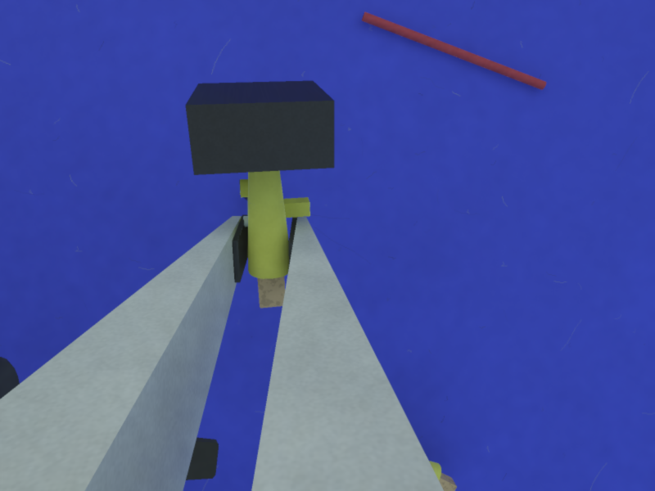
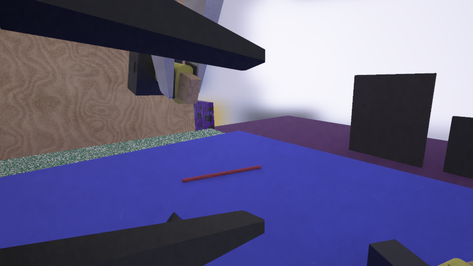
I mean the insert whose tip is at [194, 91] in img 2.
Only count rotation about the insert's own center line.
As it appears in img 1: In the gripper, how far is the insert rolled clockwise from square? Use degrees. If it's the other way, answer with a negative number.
-8.5

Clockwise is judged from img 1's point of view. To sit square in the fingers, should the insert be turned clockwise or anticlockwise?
Clockwise

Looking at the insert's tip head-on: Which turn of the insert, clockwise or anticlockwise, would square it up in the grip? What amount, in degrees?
Anticlockwise, 8.5°

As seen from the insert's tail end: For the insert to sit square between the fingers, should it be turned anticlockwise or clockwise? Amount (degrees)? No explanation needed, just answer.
Clockwise, 8.5°

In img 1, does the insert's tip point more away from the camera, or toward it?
Away
